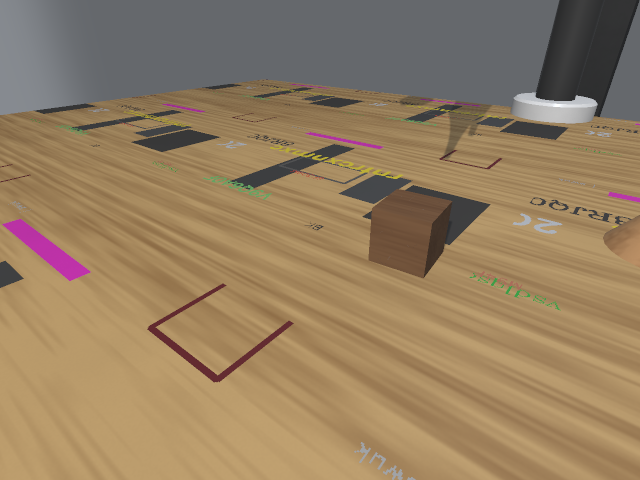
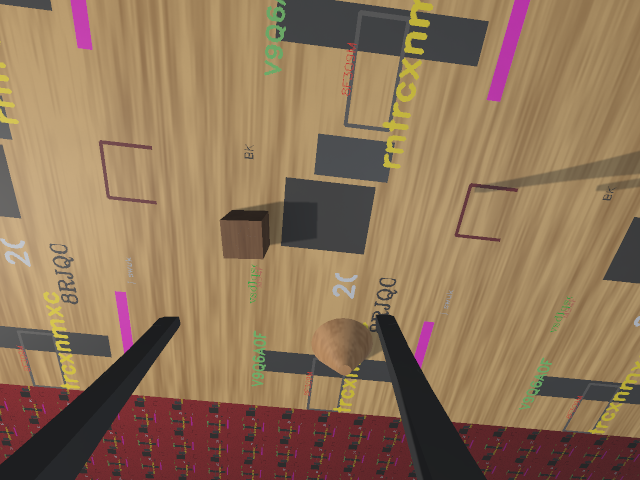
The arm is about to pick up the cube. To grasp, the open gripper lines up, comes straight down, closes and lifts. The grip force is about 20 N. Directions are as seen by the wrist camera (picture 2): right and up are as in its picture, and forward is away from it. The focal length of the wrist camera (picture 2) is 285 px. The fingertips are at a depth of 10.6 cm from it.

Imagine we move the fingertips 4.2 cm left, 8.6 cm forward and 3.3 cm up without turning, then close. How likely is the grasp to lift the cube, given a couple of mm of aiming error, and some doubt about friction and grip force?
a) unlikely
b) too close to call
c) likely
b

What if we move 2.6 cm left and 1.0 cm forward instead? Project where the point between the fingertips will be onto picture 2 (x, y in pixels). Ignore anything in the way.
(216, 312)

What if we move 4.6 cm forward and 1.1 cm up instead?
(290, 275)

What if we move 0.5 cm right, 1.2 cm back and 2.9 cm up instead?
(287, 241)

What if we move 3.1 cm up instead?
(277, 235)
